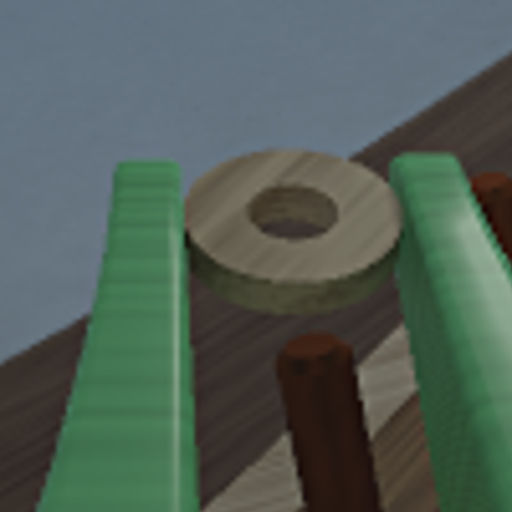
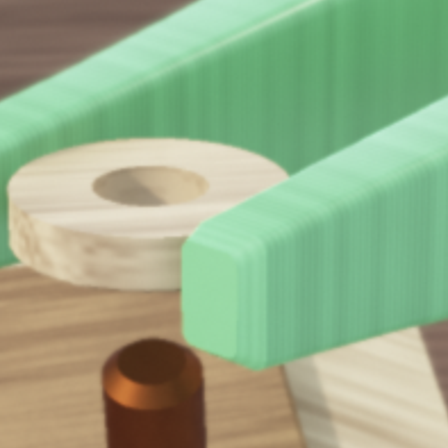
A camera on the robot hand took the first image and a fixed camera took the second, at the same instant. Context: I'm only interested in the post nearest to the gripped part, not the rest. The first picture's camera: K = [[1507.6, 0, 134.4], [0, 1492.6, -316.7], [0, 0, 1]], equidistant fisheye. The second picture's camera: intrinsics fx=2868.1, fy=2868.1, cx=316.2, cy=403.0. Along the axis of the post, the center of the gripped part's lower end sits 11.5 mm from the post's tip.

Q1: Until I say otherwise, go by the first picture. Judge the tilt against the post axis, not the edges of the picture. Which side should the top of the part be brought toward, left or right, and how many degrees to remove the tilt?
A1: Left, 11.7°
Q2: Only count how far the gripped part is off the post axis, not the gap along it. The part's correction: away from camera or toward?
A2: Away from the camera.
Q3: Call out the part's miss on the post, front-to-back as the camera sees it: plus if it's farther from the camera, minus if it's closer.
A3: -0.7 mm
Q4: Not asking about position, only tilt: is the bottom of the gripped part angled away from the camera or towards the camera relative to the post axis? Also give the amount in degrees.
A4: 15.8 degrees away
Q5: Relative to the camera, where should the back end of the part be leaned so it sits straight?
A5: Away from the camera
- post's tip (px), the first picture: (310, 345)
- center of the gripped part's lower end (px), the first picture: (290, 246)
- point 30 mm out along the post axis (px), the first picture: (253, 66)
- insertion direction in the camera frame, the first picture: [0.21, 0.98, 0.04]
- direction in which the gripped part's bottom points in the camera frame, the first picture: [0.00, 0.95, 0.31]
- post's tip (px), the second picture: (151, 361)
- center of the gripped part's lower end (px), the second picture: (151, 240)
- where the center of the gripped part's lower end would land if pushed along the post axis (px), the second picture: (158, 356)
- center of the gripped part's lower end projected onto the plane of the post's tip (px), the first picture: (311, 348)
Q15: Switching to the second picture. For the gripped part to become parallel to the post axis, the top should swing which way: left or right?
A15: left
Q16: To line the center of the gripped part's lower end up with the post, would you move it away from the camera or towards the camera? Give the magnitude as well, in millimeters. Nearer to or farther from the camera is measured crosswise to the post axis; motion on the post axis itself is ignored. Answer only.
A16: 0.5 mm towards
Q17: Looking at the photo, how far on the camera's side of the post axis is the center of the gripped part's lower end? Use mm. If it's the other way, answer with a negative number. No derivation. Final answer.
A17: -0.5
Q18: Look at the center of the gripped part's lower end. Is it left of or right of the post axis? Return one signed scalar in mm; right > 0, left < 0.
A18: 0.5
